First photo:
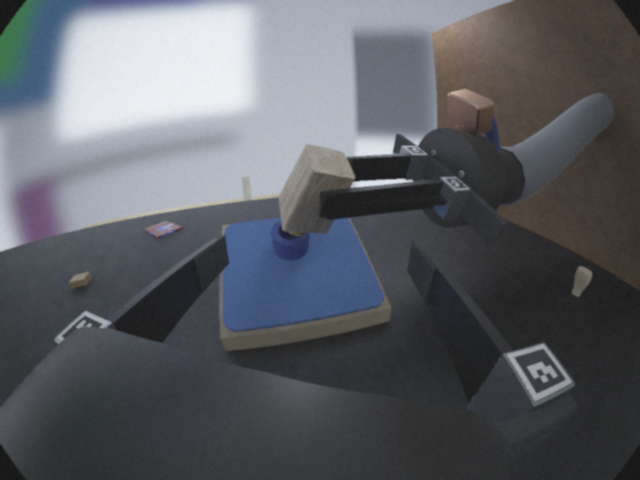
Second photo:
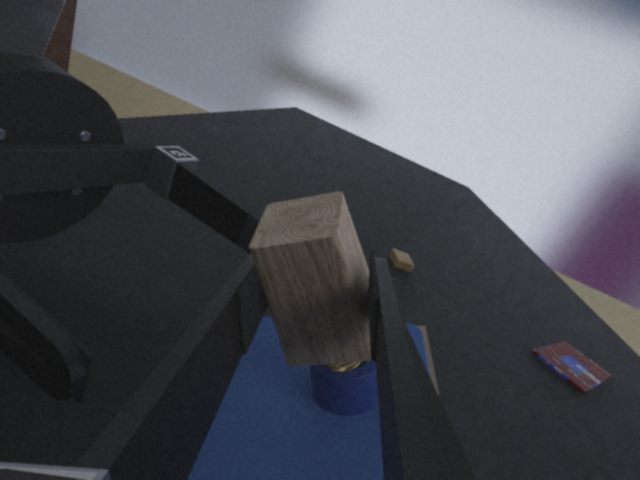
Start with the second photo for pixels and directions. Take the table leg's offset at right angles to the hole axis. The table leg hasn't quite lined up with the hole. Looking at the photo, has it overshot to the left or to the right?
It has overshot to the left.
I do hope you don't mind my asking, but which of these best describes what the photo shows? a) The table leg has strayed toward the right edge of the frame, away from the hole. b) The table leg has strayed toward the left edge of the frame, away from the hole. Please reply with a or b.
b
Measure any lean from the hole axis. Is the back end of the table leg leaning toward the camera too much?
Yes
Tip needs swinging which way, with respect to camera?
Toward the camera.
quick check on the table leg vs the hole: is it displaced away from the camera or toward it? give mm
toward the camera, 4 mm
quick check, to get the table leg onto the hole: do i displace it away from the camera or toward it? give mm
away from the camera, 4 mm
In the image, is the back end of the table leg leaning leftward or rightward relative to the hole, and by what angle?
Leftward, 12°
